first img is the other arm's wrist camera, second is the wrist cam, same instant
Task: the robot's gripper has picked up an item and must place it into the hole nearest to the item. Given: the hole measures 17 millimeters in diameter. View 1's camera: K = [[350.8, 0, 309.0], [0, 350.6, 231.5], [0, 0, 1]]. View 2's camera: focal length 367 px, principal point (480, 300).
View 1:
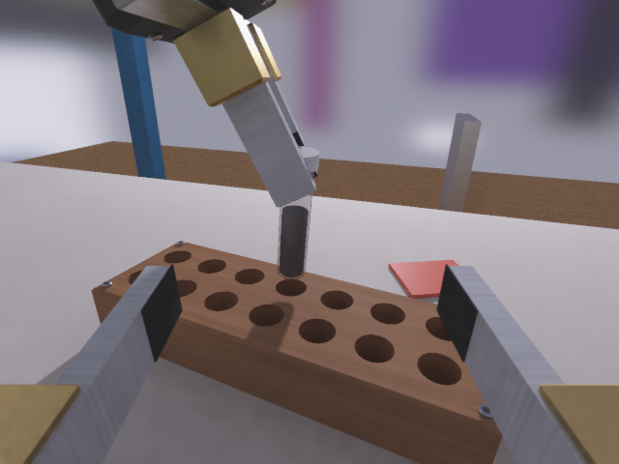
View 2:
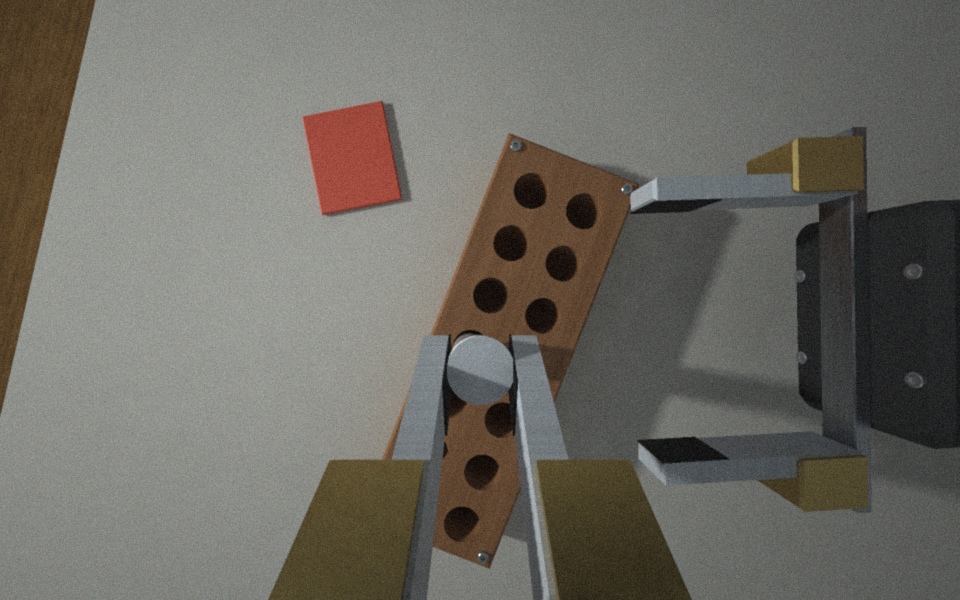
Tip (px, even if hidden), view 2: (469, 350)
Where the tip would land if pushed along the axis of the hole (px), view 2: (470, 347)
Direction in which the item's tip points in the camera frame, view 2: [-0.07, 0.06, 1.00]

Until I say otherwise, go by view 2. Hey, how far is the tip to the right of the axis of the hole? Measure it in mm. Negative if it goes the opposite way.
-0.2

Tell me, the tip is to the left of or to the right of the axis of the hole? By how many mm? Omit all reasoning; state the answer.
Left, 0.2 mm
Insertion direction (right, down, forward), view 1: [-0.02, 0.91, 0.41]

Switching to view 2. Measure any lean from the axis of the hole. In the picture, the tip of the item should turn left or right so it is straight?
right
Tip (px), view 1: (291, 272)
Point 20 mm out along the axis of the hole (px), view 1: (291, 254)
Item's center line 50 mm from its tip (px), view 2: (477, 363)
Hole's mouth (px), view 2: (470, 347)
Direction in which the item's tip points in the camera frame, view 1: [-0.08, 0.87, 0.48]
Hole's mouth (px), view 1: (291, 287)

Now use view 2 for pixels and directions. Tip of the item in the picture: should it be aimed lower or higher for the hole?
higher

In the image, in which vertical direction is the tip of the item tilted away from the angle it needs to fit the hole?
Down
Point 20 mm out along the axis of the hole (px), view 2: (469, 354)
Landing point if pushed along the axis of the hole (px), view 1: (291, 287)

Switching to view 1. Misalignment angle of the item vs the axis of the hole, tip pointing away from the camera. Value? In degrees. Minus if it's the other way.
5
